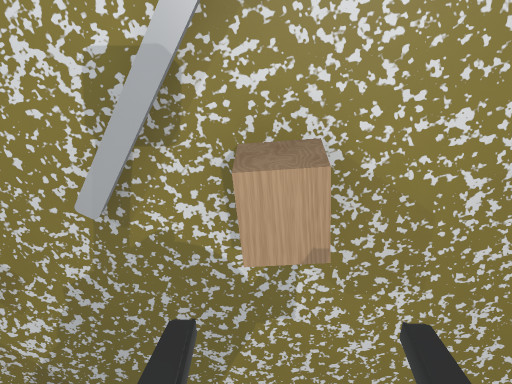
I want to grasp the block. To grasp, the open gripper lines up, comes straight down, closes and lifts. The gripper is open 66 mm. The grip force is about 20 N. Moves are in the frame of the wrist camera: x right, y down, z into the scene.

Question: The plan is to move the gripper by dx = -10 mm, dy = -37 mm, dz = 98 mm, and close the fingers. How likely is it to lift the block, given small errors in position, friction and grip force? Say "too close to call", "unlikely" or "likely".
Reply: unlikely

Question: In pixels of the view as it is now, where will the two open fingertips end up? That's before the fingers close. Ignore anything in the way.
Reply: (206, 203) and (319, 204)

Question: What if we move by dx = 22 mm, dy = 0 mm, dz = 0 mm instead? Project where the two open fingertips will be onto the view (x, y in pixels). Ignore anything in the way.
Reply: (264, 325) and (470, 329)

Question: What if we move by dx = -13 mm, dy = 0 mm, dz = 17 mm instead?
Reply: (169, 309) and (348, 312)

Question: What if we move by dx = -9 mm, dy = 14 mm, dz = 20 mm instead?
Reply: (181, 343) and (356, 347)

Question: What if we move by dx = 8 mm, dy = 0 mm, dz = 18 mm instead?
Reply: (226, 308) and (404, 311)

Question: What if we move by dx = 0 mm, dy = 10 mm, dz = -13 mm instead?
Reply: (189, 375) and (417, 380)

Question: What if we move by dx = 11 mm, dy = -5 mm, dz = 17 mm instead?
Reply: (232, 297) and (413, 299)

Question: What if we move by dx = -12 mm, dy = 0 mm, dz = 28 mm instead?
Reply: (177, 301) and (343, 303)

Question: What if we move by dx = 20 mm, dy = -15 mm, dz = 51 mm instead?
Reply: (257, 253) and (402, 255)
